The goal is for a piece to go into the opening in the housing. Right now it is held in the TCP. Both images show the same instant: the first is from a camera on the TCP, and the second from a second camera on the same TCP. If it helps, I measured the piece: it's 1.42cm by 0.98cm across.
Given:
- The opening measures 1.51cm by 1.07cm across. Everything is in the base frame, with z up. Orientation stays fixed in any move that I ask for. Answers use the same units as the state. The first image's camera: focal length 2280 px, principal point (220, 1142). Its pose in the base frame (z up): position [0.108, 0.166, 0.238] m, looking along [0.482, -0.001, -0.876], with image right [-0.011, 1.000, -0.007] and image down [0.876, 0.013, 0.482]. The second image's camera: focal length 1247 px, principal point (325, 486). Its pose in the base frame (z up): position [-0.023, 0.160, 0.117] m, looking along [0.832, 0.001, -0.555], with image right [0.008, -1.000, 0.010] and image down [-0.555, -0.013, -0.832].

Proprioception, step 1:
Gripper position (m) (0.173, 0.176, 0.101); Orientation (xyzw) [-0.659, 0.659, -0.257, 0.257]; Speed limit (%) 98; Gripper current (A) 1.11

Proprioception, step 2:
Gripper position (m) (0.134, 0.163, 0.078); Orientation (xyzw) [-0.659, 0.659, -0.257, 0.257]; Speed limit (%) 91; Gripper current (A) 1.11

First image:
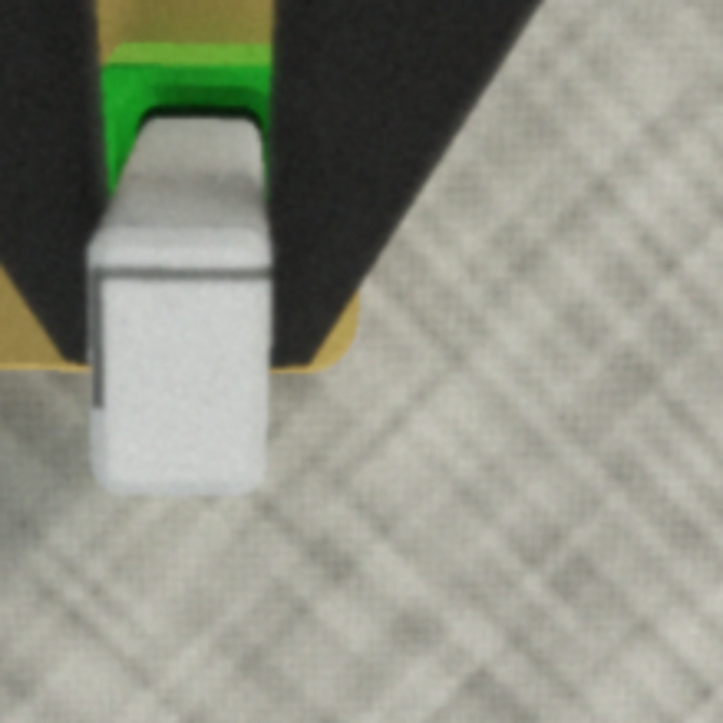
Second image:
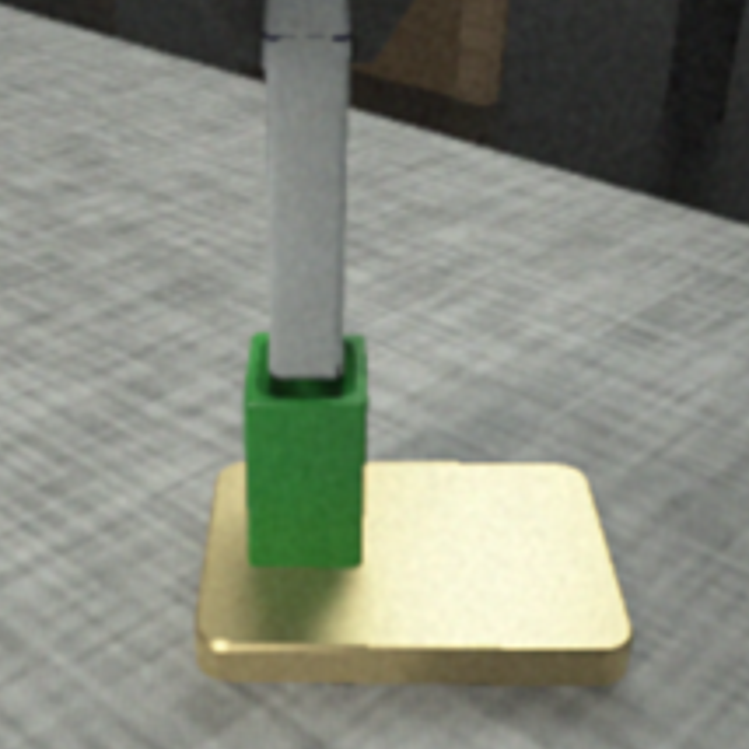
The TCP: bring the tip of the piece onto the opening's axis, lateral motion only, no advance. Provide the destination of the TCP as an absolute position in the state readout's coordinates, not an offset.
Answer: (0.134, 0.163, 0.078)
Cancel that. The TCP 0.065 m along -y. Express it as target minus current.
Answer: (0.000, -0.065, 0.000)
